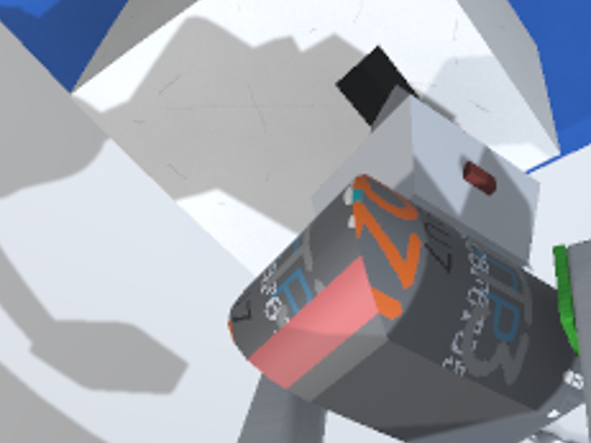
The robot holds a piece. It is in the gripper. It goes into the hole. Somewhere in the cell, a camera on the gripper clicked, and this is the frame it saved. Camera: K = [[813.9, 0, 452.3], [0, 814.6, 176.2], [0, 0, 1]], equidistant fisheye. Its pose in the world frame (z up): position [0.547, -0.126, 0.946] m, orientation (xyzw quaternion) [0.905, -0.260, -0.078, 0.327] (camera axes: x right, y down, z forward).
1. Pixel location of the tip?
(423, 131)
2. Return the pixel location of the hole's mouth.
(387, 103)
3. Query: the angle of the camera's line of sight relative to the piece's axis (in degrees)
36
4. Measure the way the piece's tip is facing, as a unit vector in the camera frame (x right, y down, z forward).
[-0.05, -0.64, 0.77]
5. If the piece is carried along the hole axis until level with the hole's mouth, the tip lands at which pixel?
(423, 110)
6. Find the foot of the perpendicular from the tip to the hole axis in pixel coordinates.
(386, 124)
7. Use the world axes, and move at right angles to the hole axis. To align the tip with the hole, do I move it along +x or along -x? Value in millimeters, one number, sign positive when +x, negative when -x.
-5
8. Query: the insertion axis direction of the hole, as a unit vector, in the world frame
[0.00, 0.00, -1.00]
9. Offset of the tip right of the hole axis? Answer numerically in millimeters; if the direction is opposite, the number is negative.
7
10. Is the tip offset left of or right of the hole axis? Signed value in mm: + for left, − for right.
-7
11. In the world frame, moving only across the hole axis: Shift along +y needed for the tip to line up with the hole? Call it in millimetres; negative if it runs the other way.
5
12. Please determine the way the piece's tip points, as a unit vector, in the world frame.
[-0.01, 0.01, -1.00]
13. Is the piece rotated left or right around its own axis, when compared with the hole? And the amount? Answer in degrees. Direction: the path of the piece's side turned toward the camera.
17° left
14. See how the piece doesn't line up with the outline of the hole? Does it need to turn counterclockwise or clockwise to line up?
clockwise
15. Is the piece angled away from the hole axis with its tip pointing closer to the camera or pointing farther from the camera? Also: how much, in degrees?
0°
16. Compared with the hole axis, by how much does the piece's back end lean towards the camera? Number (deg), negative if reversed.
0
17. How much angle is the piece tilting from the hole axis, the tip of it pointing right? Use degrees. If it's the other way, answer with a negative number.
-1
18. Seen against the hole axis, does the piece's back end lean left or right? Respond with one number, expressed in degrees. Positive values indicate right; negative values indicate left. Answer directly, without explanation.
1
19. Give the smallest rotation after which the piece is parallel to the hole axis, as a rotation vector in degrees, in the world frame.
[-1, -1, 0]
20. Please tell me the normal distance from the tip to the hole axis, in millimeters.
8
